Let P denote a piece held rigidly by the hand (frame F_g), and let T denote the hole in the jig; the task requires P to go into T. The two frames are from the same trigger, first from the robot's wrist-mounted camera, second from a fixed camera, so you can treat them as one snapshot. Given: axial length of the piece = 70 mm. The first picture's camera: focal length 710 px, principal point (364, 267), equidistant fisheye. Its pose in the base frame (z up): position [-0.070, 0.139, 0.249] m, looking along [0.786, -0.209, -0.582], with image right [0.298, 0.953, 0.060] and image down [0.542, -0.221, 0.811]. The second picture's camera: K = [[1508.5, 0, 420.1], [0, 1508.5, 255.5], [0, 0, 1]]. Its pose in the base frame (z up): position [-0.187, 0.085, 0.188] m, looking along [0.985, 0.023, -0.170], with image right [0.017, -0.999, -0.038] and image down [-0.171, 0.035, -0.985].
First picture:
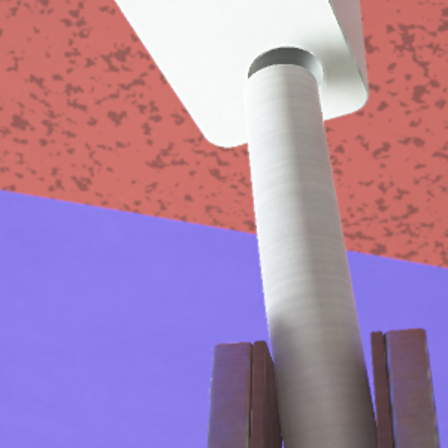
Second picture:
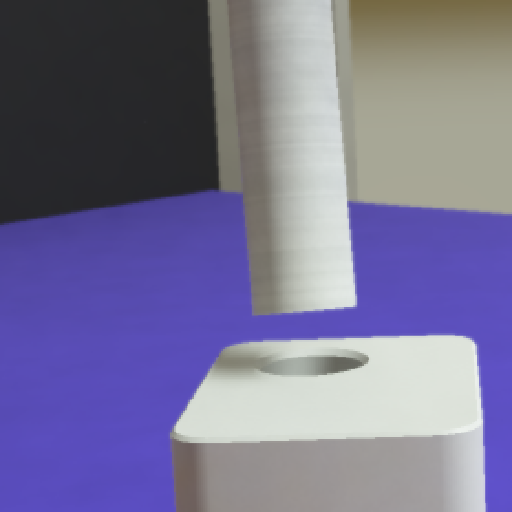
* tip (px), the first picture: (280, 89)
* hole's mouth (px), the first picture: (287, 77)
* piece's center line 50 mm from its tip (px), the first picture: (316, 346)
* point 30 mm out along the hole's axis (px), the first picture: (285, 191)
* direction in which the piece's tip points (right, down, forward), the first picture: [-0.16, -0.89, 0.43]
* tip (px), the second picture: (304, 310)
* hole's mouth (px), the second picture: (311, 361)
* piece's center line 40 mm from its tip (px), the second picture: (279, 9)
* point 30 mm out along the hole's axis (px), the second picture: (300, 140)
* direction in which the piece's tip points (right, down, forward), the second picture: [0.08, 1.00, -0.02]
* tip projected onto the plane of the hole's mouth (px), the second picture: (307, 368)
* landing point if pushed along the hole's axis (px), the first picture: (281, 63)
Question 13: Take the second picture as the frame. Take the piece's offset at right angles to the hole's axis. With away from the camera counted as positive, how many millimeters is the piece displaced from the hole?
-3.7 mm
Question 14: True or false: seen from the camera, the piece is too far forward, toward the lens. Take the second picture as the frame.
True
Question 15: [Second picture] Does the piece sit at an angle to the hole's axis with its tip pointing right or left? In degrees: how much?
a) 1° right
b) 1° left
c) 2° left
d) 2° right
d
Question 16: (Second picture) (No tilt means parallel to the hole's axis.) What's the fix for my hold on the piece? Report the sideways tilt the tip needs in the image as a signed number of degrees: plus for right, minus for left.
-2°
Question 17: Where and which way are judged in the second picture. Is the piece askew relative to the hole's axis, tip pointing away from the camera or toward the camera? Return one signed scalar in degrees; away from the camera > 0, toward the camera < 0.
-11
